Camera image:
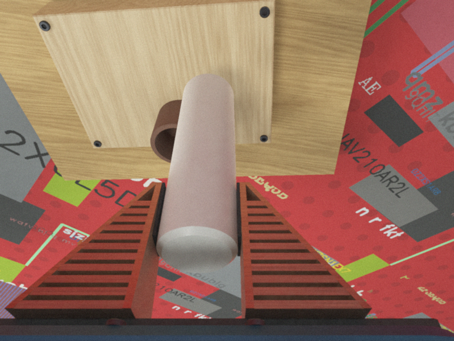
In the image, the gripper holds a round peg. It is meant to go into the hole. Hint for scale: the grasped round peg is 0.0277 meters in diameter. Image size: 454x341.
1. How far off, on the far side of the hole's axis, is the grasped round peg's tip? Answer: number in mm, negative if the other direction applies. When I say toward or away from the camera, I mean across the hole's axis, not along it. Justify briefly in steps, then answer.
Tip at (208, 94), hole at (176, 145)
Gap along the axis ≈ 1.9 mm
Pushed straight in, it lands at (209, 93)
Its miss has a component of 57.9 px towards the camera
Scale that way ≈ 1.34 px/mm
Offset = 57.9 / 1.34 = 43.2 mm
So: -43.2
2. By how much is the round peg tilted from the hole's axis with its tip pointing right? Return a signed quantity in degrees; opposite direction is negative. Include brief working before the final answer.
Tip at (208, 94)
50 mm back along its center line: (204, 155)
If it were straight, that would be at (199, 155)
The difference has a component of 4.3 px right
At about 2.25 px/mm, that's 4.3 / 2.25 = 1.9 mm
Its back end leans asin(1.9 / 50) = 2° that way, so its tip points left
So: -2
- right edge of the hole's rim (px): (198, 149)
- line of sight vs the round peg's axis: 32°
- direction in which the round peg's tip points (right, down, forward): [0.00, -0.70, 0.71]
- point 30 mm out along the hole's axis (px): (169, 179)
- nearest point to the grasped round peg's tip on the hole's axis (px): (176, 147)
